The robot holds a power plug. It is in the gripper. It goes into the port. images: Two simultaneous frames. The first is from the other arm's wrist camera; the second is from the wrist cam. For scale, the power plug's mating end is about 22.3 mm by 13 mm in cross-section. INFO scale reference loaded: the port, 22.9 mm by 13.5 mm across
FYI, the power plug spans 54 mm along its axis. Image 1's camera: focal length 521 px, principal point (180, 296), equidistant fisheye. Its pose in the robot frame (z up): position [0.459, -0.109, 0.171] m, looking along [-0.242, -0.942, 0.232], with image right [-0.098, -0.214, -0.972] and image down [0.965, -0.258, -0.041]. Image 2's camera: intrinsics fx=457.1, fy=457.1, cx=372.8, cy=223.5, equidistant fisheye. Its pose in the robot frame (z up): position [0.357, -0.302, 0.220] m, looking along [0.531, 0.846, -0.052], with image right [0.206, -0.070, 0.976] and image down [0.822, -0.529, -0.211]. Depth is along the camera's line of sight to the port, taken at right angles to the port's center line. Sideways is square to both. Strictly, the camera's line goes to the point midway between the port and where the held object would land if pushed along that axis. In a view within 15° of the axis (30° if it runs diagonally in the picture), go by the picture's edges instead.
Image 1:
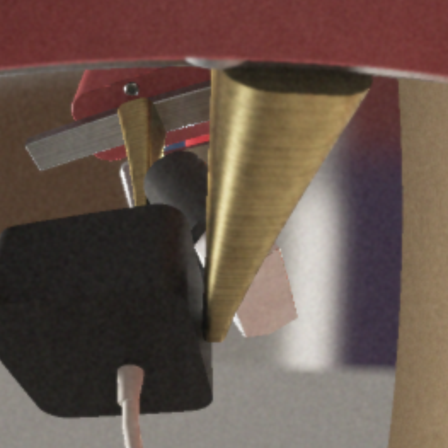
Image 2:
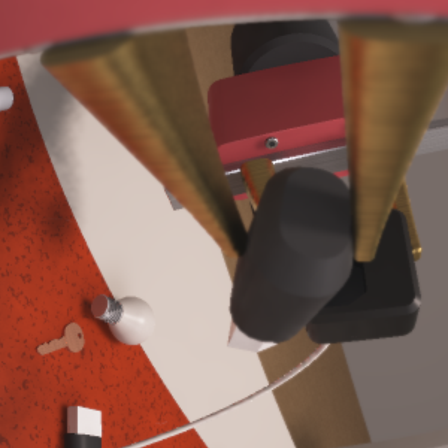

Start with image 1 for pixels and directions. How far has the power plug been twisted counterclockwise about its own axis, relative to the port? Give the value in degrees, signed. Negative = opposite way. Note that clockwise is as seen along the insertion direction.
-8.4

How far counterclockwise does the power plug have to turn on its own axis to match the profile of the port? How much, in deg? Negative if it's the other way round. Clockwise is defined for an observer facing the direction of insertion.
8.4

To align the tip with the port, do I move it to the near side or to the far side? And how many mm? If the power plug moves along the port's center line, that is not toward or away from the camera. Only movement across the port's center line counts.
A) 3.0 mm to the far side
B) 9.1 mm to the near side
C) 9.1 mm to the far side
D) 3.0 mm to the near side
B

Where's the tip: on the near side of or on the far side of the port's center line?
Far side

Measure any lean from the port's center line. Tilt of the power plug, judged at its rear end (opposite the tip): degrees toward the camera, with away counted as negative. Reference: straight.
-8.4°

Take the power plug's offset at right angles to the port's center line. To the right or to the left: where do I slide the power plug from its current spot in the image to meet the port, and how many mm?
To the left, 24.7 mm

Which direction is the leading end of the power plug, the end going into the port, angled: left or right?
right

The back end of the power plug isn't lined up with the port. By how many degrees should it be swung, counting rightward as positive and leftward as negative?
+22.0°

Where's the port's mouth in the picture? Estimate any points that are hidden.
(138, 285)

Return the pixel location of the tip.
(263, 300)

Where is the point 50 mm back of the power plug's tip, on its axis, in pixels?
(178, 189)

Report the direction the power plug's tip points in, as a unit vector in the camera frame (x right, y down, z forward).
[0.35, 0.61, -0.71]

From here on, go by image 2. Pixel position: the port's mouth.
(340, 268)

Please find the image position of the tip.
(257, 311)

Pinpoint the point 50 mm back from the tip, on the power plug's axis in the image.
(310, 221)

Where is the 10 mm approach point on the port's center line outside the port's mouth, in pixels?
(337, 250)

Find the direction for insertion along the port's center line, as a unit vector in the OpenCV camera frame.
[-0.01, 0.55, 0.83]

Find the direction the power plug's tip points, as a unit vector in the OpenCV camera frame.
[-0.40, 0.48, 0.78]

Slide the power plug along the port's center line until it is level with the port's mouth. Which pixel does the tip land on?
(259, 316)

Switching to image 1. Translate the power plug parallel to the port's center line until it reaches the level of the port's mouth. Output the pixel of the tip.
(265, 312)
